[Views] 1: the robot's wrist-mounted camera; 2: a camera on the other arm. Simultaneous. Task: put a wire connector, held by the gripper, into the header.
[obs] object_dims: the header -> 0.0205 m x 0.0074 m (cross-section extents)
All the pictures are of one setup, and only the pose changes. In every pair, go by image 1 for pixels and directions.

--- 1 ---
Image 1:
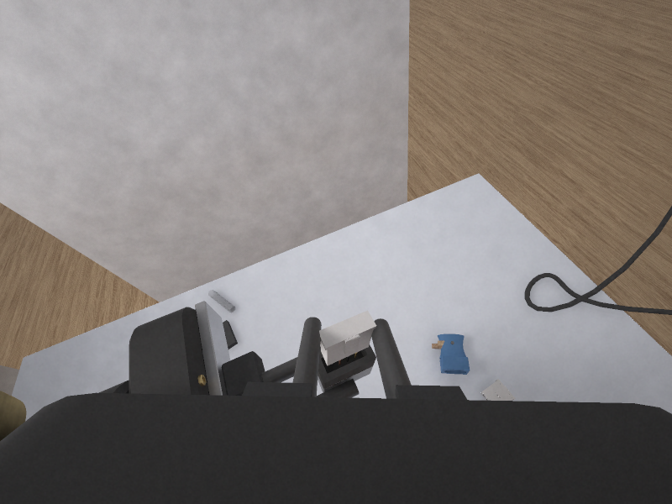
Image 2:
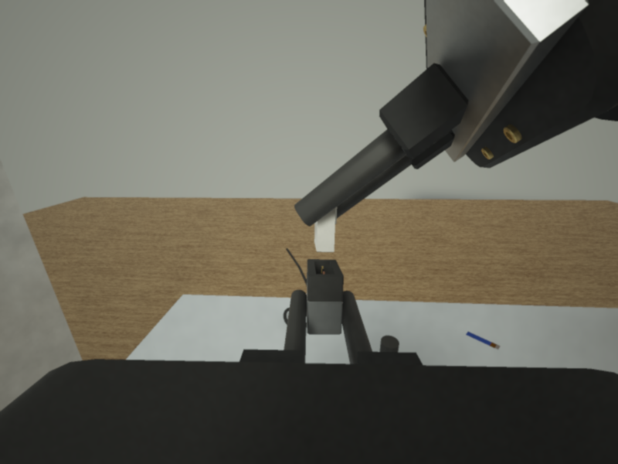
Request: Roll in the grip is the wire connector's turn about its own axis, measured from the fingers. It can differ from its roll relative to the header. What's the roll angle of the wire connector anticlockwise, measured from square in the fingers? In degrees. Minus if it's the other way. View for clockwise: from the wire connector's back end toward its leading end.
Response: +25
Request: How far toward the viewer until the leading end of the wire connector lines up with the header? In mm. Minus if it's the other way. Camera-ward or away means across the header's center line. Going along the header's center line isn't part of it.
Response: 0
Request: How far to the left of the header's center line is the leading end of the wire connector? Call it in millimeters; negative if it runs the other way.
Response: 0
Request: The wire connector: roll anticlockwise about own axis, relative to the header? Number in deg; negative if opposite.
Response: 0
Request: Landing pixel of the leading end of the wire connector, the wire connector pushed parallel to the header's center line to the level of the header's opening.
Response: [344, 356]
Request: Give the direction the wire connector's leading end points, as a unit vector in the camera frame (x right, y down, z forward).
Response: [-0.02, 0.61, 0.79]

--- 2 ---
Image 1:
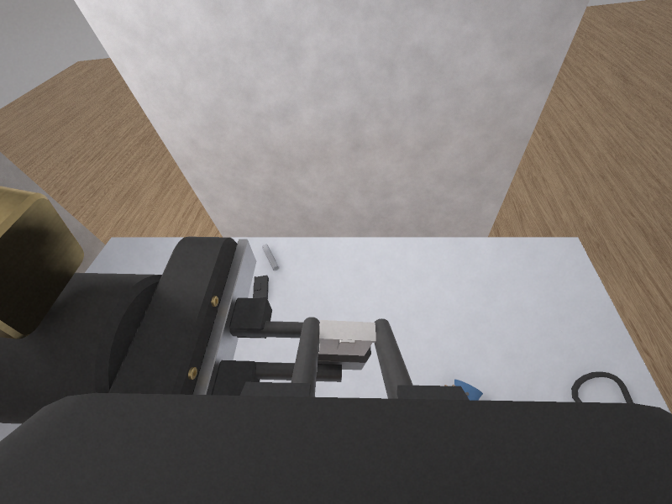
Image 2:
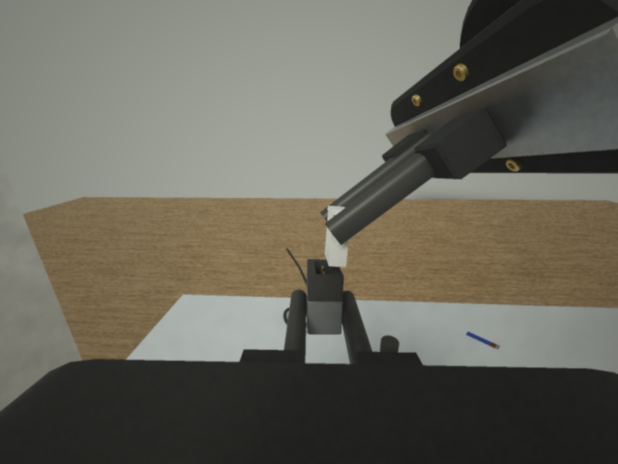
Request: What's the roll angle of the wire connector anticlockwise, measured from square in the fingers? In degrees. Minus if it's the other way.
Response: 0
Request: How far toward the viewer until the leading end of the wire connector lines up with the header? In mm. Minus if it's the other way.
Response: -4
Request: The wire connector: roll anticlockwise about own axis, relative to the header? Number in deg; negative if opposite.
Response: 0
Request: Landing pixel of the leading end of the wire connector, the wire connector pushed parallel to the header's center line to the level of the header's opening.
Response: [340, 349]
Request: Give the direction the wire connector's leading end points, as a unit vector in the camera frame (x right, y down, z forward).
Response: [-0.09, 0.55, 0.83]

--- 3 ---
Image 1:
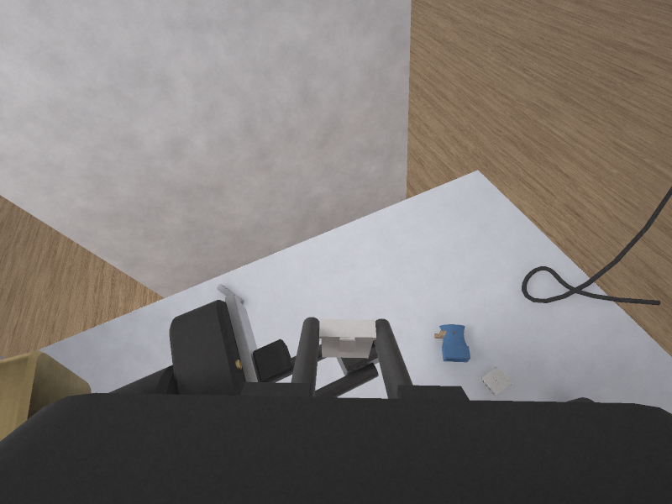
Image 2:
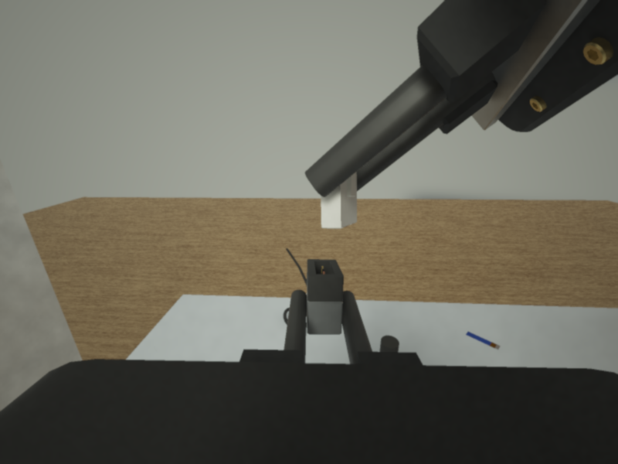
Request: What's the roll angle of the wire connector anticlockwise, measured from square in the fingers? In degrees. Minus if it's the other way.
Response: 0
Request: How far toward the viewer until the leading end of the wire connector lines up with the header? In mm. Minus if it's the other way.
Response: -14
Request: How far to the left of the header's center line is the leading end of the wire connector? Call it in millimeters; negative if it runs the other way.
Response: +9
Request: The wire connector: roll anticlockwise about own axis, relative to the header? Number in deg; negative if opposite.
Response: -26
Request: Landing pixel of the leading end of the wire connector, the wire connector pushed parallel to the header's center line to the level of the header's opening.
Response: [342, 363]
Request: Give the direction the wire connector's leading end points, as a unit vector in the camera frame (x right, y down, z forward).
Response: [-0.02, 0.63, 0.77]

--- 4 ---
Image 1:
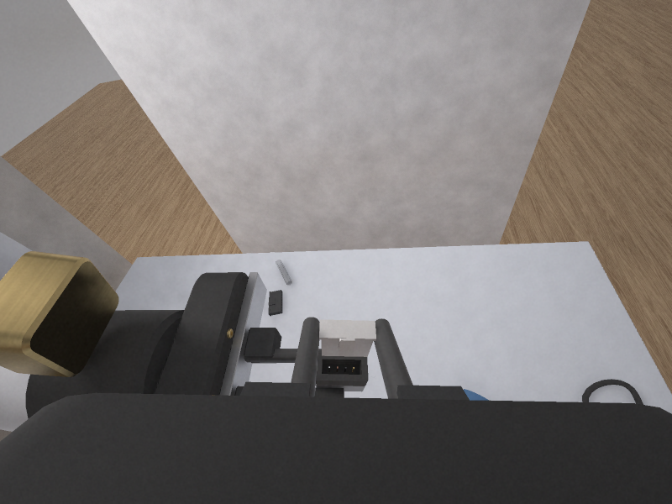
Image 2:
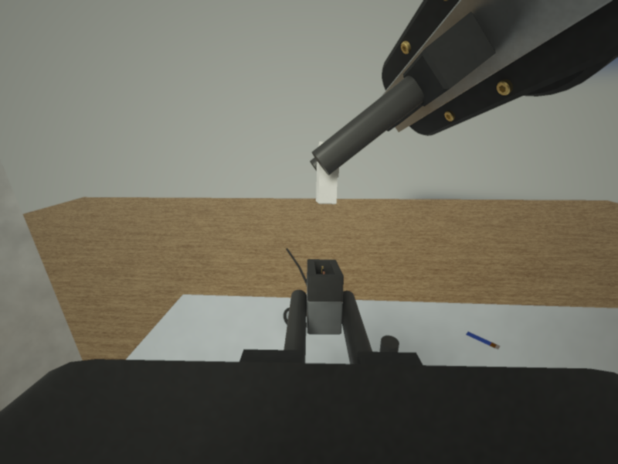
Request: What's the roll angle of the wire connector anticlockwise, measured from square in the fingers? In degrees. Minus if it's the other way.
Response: 0
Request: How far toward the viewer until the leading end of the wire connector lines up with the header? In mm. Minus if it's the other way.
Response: 0
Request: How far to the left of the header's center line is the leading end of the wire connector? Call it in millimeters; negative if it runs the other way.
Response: 0
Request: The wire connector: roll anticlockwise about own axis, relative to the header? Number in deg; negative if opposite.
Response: 0
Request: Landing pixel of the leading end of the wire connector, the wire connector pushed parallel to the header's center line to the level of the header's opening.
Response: [341, 366]
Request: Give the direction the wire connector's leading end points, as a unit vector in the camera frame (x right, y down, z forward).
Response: [-0.03, 0.60, 0.80]
